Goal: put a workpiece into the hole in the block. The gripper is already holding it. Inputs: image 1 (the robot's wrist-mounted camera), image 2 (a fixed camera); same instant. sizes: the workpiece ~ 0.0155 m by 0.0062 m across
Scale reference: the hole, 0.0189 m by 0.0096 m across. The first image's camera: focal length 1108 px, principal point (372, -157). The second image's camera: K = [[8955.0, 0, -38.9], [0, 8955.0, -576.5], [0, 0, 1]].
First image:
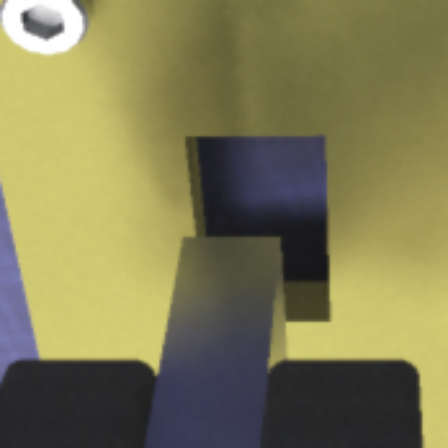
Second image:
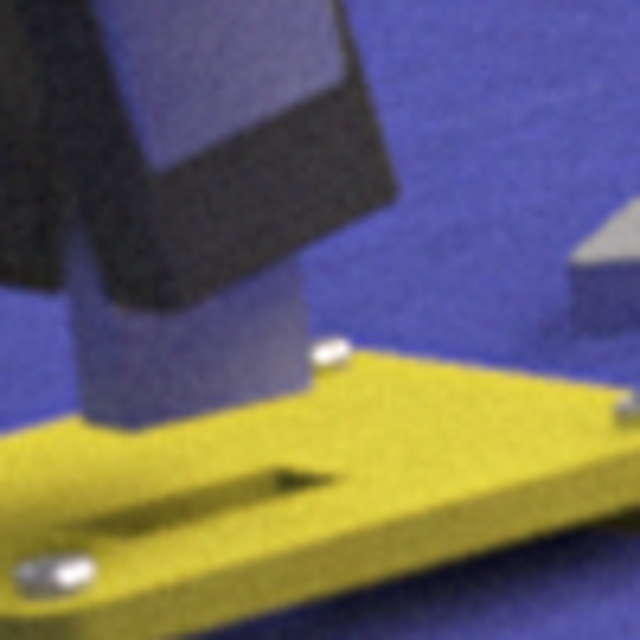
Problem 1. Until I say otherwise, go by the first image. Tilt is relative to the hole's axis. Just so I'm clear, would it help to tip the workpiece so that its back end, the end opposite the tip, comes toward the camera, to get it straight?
Yes
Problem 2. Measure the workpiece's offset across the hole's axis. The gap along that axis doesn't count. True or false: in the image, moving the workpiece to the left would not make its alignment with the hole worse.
False
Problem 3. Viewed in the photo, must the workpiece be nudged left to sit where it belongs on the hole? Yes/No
No
